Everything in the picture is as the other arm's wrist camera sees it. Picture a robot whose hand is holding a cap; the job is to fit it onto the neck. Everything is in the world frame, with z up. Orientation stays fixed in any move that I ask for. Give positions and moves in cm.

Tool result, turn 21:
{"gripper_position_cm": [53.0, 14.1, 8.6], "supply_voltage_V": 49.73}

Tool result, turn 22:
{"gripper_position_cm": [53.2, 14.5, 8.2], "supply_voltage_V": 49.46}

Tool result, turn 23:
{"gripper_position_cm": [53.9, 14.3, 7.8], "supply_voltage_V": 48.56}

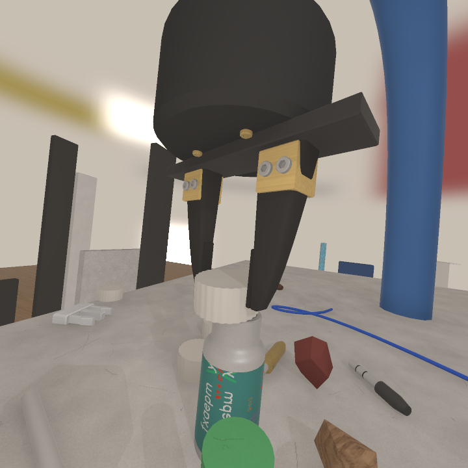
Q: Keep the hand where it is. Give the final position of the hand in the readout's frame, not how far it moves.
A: [53.9, 14.3, 7.8]

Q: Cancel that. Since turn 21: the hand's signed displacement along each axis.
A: [0.9, 0.2, -0.8]
